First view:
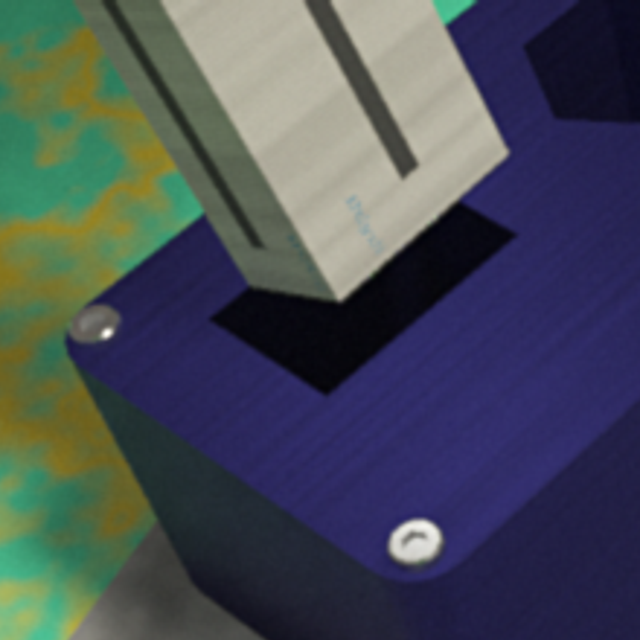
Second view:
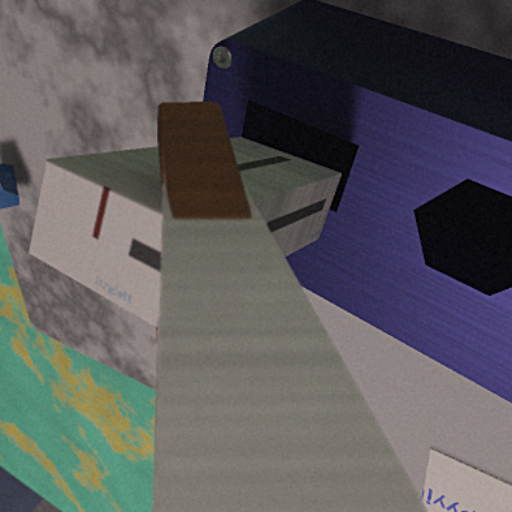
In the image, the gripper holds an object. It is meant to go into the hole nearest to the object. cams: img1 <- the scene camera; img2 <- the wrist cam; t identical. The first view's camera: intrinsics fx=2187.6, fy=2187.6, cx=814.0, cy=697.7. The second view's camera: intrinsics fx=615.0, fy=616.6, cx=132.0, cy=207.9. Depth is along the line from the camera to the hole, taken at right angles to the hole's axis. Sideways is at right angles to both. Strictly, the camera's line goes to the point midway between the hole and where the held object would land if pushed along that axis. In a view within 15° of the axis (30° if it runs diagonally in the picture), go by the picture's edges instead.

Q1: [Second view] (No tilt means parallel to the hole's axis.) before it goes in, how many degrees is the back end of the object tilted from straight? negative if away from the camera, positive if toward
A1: +19°
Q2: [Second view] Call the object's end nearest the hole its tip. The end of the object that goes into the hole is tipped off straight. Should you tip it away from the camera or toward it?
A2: toward
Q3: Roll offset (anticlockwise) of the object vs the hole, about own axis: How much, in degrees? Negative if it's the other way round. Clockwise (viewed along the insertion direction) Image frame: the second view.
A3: 4
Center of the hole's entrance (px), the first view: (364, 276)
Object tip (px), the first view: (380, 221)
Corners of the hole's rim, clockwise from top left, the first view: (207, 319), (399, 165), (519, 234), (326, 397)
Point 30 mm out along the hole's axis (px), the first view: (300, 102)
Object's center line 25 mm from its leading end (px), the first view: (284, 50)
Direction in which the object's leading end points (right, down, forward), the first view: [0.35, 0.70, 0.62]
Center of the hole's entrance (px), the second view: (292, 155)
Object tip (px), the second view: (279, 186)
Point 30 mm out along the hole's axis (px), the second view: (238, 199)
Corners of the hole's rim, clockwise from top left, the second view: (248, 99), (359, 145), (336, 212), (235, 164)
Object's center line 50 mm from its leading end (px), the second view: (194, 211)
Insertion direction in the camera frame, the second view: [0.65, -0.45, 0.62]
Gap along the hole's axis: 10.6 mm
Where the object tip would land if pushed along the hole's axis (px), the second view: (296, 171)
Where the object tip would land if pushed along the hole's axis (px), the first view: (400, 279)
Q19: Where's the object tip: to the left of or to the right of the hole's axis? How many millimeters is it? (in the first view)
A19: Right, 4.4 mm
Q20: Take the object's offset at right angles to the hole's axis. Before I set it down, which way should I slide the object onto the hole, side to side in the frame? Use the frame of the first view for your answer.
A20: Left
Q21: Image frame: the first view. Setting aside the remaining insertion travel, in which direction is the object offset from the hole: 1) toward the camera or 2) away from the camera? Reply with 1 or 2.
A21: 1
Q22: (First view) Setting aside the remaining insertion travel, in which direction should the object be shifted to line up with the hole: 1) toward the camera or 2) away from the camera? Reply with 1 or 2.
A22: 2
